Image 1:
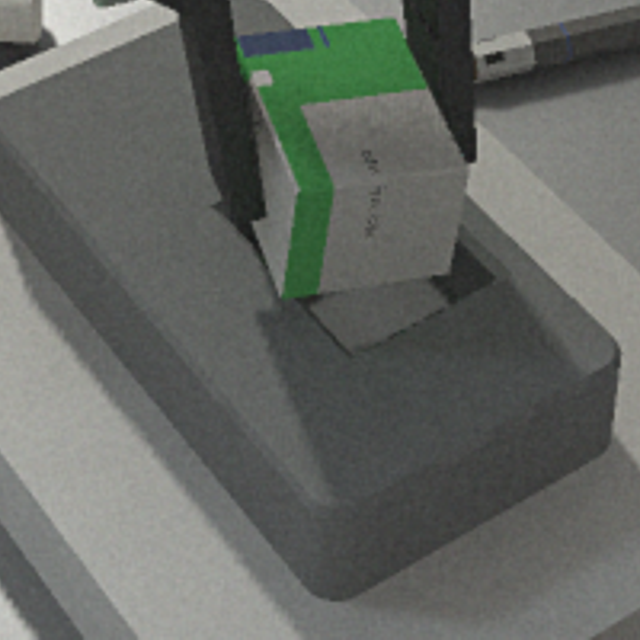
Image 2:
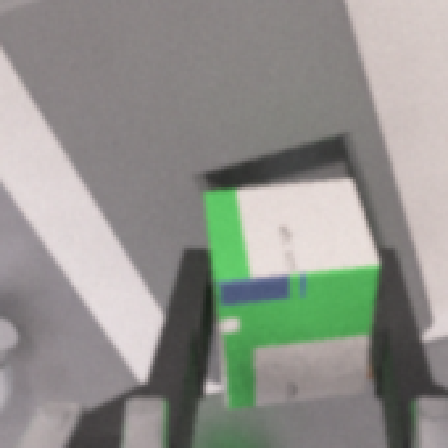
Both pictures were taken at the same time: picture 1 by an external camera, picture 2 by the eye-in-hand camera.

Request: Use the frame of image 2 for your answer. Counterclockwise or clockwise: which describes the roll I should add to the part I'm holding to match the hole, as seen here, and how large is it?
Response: Counterclockwise, 17°.
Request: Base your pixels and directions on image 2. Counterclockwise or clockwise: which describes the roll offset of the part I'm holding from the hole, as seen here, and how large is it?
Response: Clockwise, 17°.
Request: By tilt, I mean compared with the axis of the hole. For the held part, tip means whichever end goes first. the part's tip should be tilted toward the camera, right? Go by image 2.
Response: no
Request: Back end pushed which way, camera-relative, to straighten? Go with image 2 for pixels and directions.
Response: Toward the camera.
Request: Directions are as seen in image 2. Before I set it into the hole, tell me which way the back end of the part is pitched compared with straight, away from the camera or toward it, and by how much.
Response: Away from the camera by 2°
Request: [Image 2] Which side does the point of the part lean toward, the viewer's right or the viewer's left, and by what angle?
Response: The viewer's left, 5°
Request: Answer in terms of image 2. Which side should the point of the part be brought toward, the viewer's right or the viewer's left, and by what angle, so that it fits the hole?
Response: The viewer's right, 5°
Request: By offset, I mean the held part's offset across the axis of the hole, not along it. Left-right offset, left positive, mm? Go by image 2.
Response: 5.6 mm
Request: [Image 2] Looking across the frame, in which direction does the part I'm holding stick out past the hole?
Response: To the left.
